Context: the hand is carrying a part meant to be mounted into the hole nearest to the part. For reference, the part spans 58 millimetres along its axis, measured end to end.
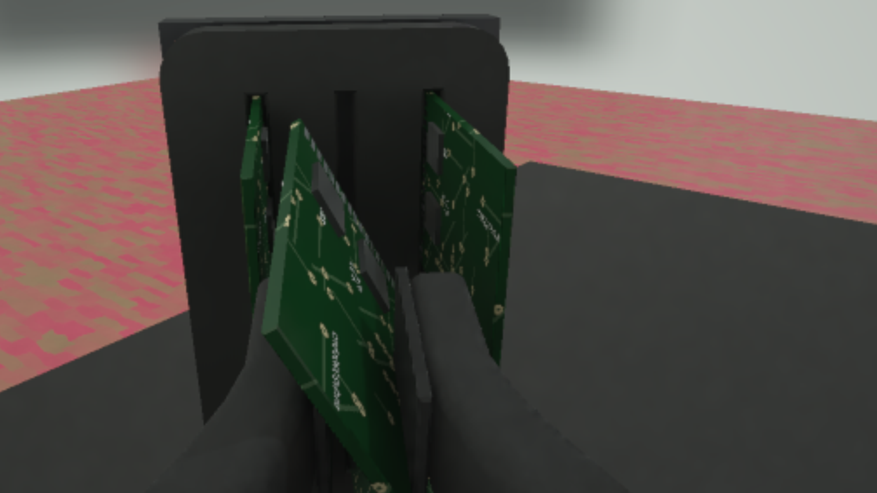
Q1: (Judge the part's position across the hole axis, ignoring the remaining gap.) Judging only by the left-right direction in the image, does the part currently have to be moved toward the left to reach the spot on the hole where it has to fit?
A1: No
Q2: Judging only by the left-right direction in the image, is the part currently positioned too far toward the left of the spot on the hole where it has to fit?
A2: Yes
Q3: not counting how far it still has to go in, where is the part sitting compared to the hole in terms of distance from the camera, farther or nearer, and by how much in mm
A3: nearer, 4.9 mm
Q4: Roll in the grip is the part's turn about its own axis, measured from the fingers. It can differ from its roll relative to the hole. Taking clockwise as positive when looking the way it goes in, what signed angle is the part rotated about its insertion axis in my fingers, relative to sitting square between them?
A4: -27.1°
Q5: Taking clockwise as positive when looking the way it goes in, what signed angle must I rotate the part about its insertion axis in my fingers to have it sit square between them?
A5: 27.1°
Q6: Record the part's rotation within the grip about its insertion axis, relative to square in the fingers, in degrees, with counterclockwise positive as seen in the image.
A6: +27.1°
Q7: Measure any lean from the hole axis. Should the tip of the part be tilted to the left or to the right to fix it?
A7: The tip should be tilted to the left.
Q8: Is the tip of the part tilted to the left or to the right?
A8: The tip is tilted to the right.
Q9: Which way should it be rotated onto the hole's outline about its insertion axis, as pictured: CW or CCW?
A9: CW
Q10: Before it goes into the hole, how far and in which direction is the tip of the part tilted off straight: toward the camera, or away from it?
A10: 4.0° toward the camera
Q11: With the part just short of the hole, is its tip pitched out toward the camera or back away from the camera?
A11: Out toward the camera
